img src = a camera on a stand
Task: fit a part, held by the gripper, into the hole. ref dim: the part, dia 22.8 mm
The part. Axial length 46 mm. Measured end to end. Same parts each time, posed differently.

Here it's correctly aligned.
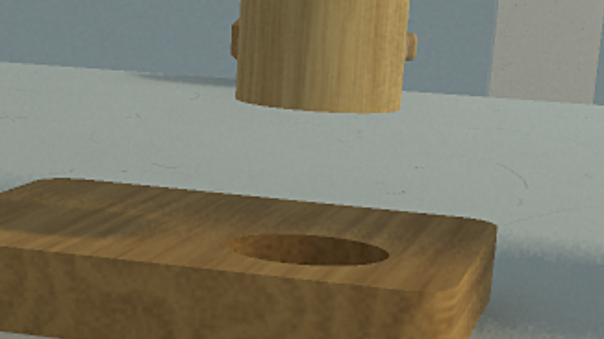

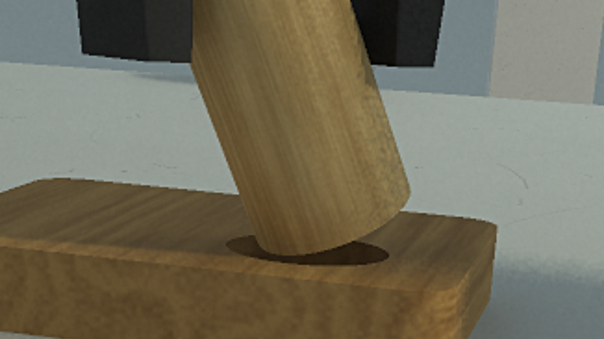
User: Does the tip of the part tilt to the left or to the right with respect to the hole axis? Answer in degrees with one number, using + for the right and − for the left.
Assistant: 22

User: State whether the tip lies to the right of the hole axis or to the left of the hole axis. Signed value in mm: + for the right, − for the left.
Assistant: 3.3

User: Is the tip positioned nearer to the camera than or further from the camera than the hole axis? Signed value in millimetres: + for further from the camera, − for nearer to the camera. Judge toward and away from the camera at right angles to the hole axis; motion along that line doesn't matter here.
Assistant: 0.4

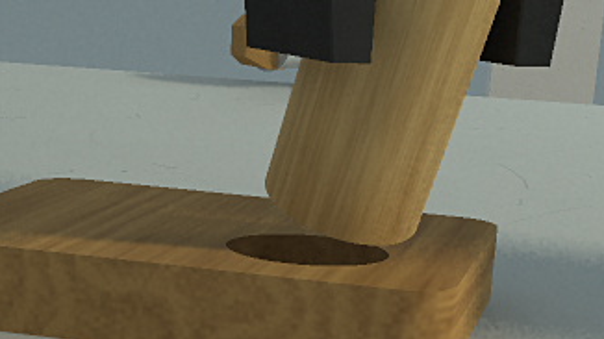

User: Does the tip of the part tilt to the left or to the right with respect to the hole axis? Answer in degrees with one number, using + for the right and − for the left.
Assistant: -13

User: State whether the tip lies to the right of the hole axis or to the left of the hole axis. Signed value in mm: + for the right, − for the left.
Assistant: 4.3

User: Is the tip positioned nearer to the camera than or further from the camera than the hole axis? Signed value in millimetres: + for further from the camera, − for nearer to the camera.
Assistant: 4.3

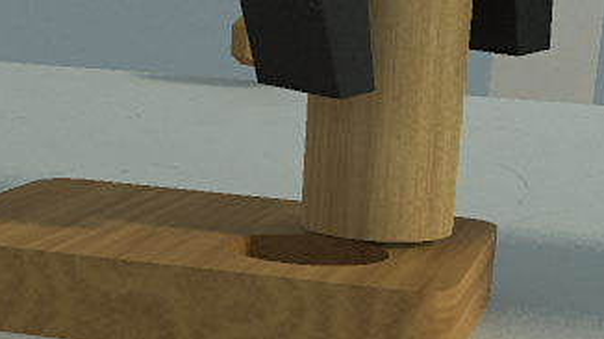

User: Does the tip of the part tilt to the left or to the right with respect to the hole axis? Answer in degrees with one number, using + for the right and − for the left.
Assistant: 1

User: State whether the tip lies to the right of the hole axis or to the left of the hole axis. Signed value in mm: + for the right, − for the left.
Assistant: 9.7

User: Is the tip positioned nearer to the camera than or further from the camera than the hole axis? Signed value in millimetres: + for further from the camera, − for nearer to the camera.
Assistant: 14.6

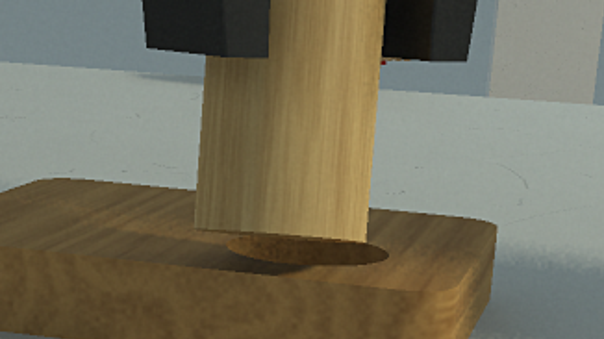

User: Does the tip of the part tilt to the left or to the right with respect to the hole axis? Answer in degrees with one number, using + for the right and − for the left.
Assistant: -1

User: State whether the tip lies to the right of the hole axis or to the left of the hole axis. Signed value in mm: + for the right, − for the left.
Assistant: -4.0

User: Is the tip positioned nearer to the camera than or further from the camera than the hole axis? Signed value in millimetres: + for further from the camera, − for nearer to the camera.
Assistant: -15.3
